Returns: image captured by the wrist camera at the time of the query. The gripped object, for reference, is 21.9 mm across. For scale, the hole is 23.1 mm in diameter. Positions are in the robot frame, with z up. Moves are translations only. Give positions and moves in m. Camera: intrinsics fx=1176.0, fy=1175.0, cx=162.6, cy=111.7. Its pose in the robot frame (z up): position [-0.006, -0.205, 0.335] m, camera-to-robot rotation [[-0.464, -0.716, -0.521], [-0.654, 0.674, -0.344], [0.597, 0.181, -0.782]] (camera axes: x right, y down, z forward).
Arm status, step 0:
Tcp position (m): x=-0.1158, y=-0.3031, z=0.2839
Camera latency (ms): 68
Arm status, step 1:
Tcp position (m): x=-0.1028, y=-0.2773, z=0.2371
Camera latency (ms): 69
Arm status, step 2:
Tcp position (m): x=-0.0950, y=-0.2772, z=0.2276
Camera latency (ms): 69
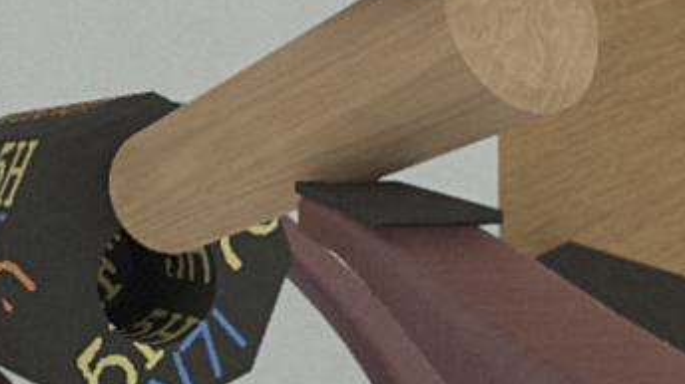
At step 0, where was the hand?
x=-0.1158, y=-0.3031, z=0.2839
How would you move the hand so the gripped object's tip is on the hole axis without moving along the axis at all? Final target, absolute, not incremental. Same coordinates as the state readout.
x=-0.1062, y=-0.2674, z=0.2313
